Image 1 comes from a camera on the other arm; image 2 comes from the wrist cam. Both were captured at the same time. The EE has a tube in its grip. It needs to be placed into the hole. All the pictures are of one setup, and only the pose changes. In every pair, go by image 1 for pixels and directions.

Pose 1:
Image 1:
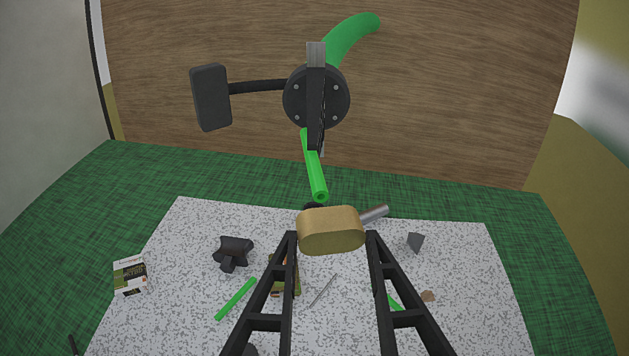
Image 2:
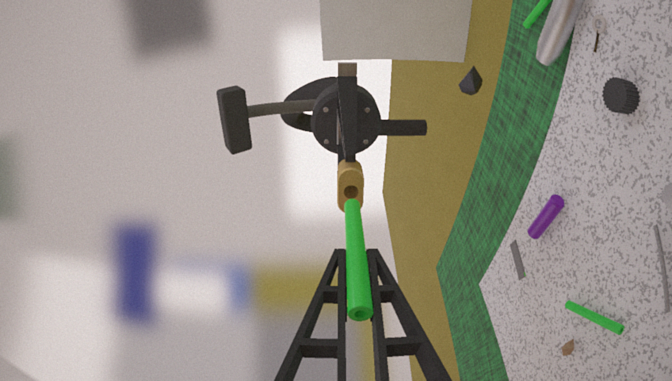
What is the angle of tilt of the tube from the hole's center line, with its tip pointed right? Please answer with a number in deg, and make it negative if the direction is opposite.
0
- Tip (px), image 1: (321, 196)
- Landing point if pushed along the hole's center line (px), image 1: (326, 218)

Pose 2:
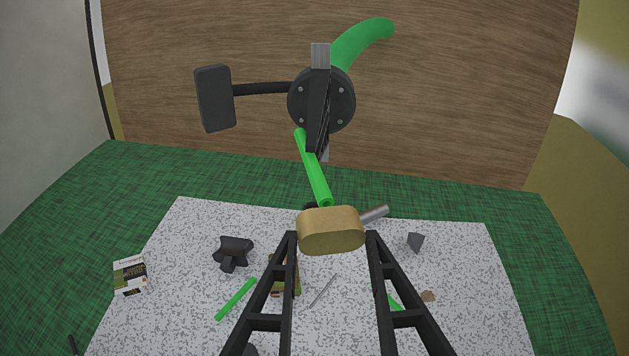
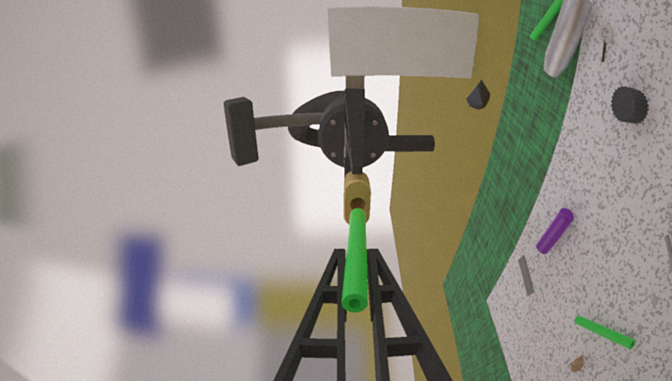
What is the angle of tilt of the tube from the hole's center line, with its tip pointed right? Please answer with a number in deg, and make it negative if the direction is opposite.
+5
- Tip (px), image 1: (326, 204)
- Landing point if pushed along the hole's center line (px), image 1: (329, 217)

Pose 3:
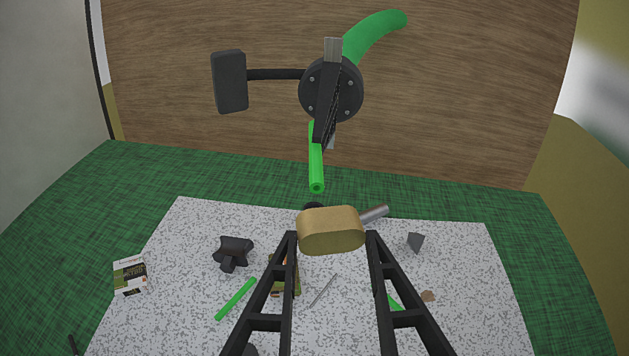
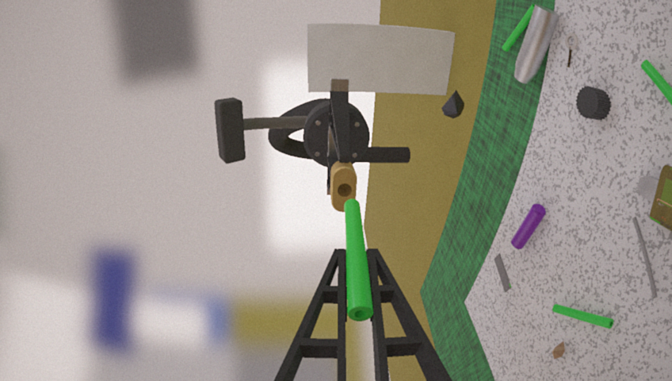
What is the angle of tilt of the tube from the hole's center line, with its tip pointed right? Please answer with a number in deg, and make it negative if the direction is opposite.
-7
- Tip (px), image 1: (316, 188)
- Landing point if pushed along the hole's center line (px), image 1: (324, 221)

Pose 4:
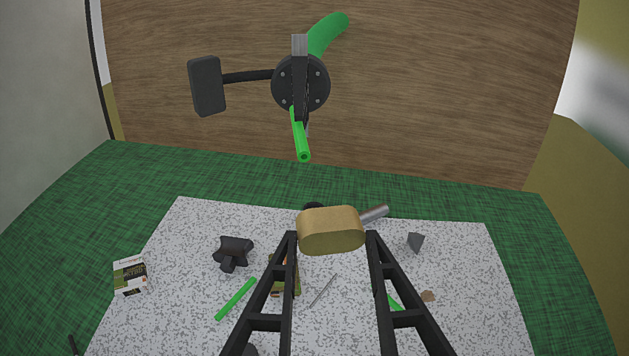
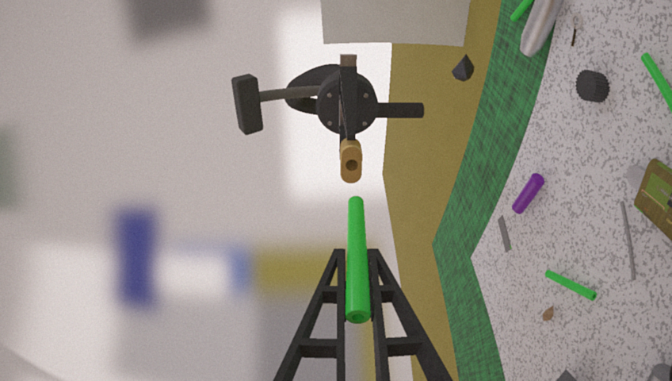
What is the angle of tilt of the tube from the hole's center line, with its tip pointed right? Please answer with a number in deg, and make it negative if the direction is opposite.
0
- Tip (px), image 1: (304, 156)
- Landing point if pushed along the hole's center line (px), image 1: (316, 218)

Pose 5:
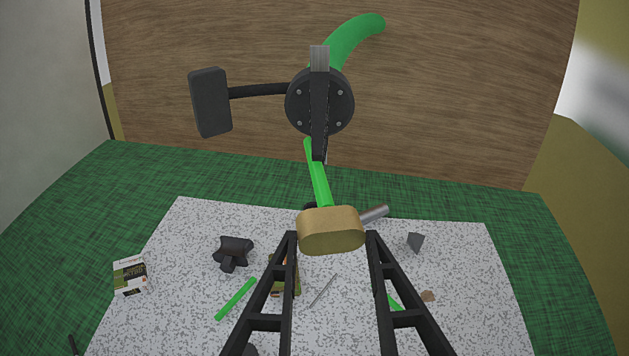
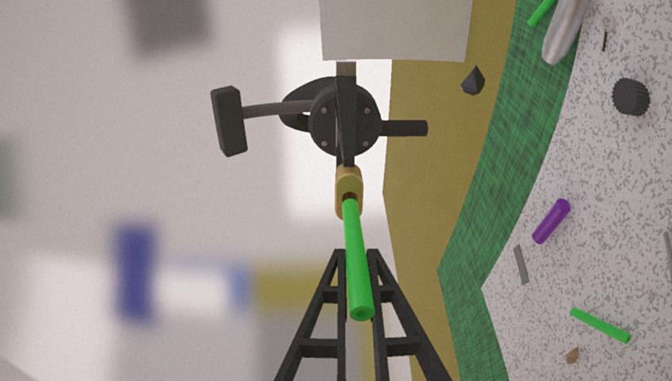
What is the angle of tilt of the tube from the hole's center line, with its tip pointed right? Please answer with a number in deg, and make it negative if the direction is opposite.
0
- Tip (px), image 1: (327, 210)
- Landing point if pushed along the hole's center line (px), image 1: (329, 217)

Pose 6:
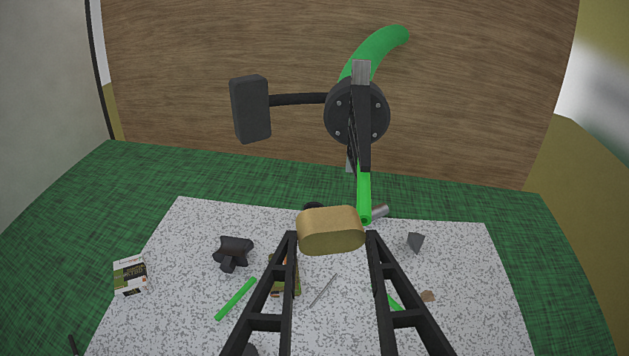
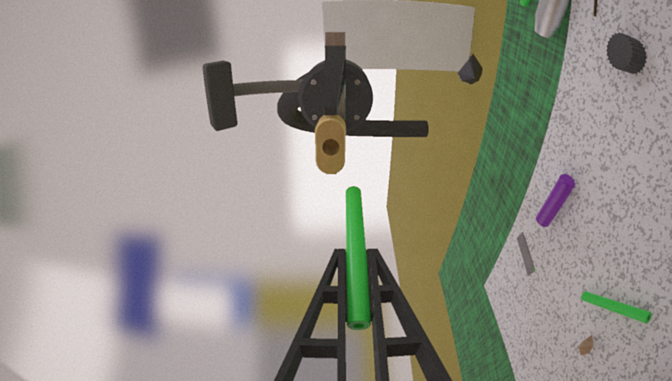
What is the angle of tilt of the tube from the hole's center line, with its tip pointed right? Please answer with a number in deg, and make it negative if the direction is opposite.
-15
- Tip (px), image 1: (363, 220)
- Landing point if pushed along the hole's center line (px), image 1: (367, 229)
